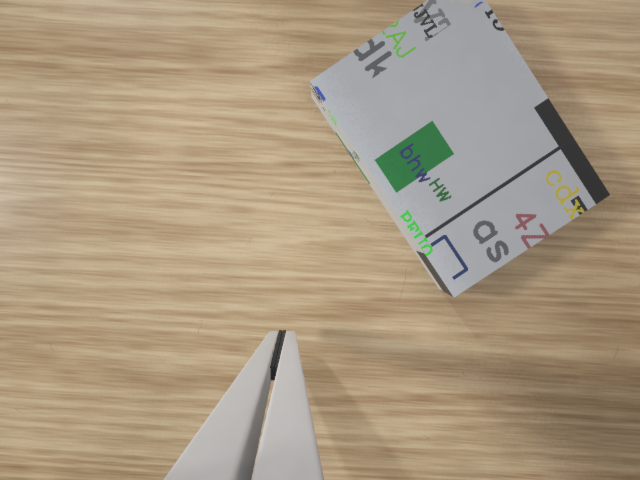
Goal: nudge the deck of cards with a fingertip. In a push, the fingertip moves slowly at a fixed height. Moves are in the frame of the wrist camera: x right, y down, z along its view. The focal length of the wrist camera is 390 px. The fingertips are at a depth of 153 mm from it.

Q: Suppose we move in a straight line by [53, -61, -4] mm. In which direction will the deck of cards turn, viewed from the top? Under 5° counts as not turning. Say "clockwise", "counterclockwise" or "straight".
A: straight

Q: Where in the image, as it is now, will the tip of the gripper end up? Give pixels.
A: [420, 178]
